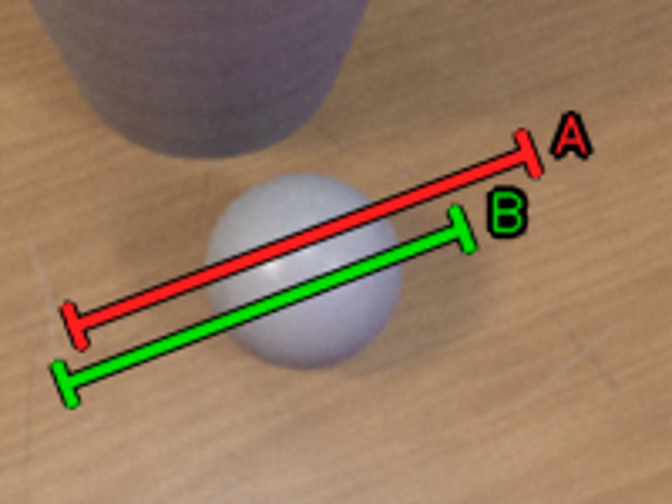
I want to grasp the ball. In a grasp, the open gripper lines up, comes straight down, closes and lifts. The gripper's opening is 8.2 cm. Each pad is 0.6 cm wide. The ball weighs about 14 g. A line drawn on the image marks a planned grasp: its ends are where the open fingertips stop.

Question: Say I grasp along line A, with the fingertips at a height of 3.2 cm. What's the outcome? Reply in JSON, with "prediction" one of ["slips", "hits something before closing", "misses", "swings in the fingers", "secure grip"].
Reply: {"prediction": "slips"}
